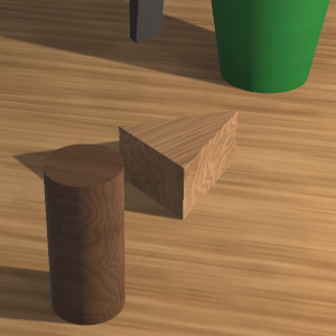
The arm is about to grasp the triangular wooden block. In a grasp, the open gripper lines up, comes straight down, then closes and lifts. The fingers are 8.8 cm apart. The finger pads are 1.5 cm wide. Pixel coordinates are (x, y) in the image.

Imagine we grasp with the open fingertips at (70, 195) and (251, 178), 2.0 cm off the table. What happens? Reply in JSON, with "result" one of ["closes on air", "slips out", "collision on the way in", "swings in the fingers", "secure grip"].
{"result": "slips out"}
